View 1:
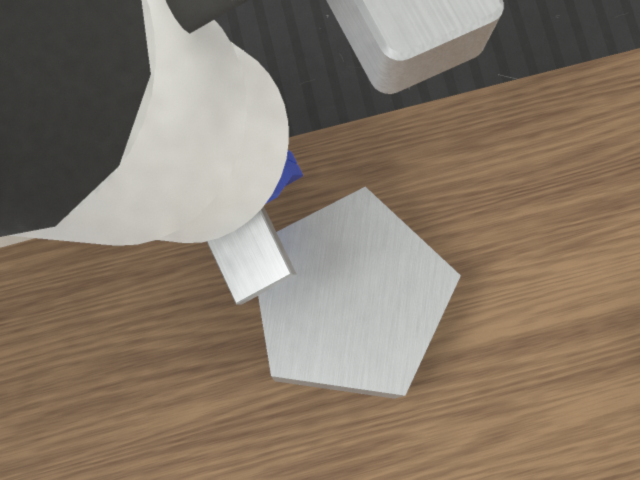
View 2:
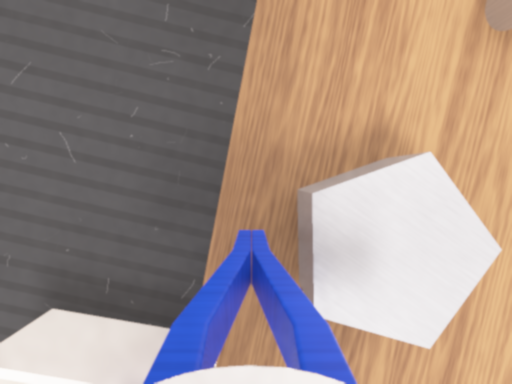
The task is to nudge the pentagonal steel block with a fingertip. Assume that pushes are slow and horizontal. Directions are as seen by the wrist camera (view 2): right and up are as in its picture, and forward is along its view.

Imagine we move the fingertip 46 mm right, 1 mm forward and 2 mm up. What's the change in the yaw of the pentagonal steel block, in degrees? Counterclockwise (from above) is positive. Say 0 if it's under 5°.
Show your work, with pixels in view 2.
The push goes from (251, 246) to (344, 243).
In view 2, it goes mostly right.
The center of mass is at (377, 242).
The push's line passes through the center of mass.
Pushing right, through the center of mass, slides it with almost no turn.
Answer: 0
